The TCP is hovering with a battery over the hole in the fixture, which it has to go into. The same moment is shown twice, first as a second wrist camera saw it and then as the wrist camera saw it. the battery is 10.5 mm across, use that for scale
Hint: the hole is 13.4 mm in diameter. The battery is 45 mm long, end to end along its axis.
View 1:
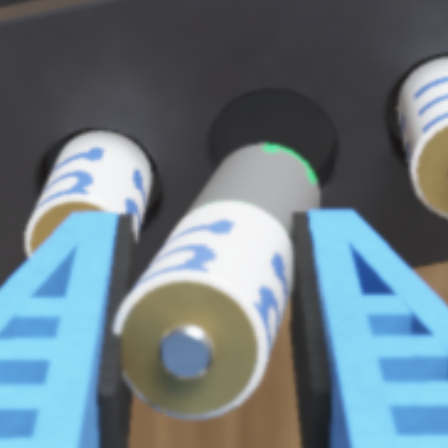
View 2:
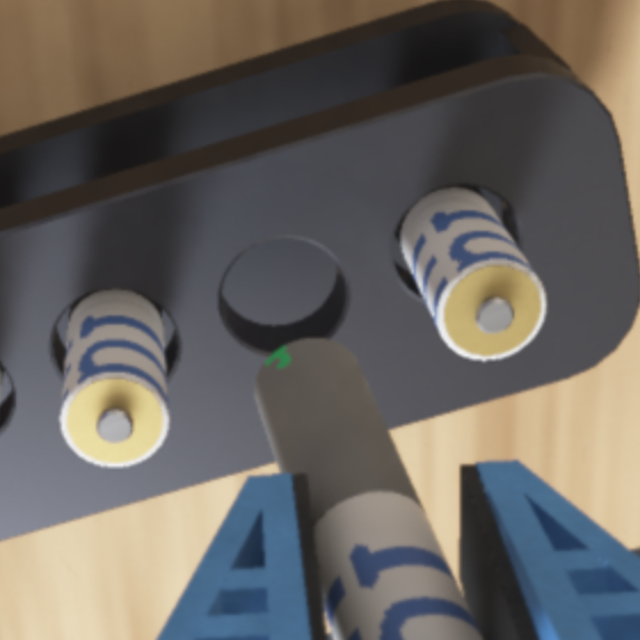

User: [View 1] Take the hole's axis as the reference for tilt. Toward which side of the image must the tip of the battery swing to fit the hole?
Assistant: Left
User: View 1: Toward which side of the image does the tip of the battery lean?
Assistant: Right
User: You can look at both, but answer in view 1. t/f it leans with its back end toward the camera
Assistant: true
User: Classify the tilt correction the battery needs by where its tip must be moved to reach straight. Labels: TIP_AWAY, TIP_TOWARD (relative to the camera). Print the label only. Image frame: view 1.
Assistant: TIP_TOWARD
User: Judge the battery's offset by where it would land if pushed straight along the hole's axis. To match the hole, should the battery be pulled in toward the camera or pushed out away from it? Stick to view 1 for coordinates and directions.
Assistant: Pushed out
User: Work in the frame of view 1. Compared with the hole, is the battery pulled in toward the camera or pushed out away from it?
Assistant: Pulled in
